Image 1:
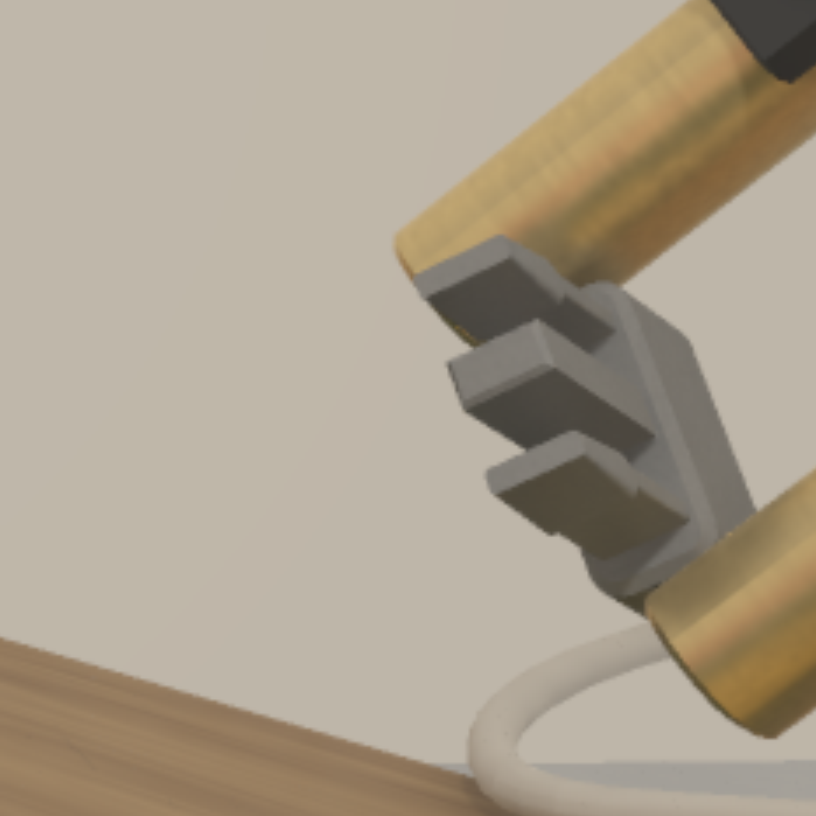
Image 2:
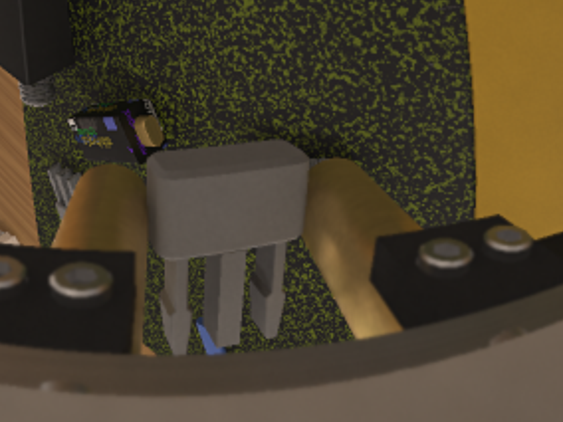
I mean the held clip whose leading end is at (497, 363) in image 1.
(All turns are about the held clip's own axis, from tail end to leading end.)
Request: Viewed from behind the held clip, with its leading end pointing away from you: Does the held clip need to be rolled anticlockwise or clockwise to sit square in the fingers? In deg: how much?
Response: 14° clockwise
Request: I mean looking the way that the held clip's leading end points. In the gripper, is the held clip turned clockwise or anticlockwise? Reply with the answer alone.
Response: Anticlockwise
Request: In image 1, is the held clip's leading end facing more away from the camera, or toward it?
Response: Toward
